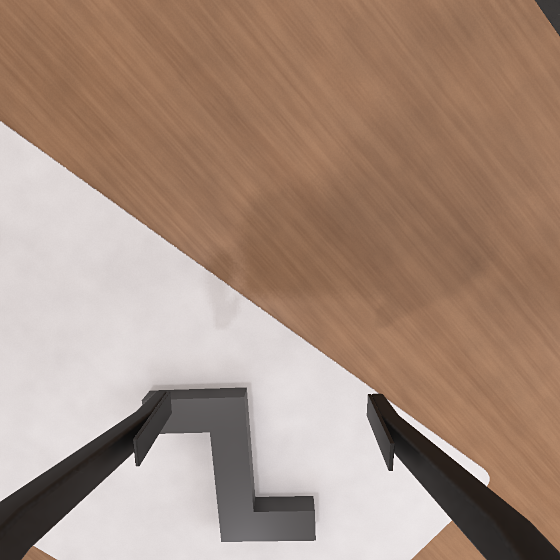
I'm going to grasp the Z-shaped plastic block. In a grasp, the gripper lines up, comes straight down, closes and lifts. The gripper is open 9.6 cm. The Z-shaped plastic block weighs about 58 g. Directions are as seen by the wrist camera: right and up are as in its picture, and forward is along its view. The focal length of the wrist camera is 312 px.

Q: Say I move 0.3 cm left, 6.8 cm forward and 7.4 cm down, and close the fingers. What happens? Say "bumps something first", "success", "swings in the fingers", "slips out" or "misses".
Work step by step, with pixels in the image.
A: Open fingertips: (201, 468) and (336, 470)
Their height above the table: 0.9 cm
Way in: clear.
The fingers overlap it by 0.4 cm from their tips.
Width at the pads: 2.5 cm
Once gripped, the pads press on it head-on.
Weight: about 58 g
Center of mass: (233, 466), 0.1 cm horizontally from the middle of where it's gripped
The pads can hold that.
Answer: success

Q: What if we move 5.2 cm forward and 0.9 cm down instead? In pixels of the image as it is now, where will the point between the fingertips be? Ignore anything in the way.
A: (270, 384)

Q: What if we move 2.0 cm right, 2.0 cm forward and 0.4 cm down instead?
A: (305, 396)

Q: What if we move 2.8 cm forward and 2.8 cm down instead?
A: (270, 432)

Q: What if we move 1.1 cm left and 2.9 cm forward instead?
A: (251, 383)

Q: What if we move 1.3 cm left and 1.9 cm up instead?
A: (241, 365)

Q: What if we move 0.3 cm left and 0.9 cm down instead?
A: (262, 422)

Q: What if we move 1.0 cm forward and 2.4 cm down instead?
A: (269, 442)

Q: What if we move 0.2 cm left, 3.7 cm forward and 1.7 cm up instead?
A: (266, 350)
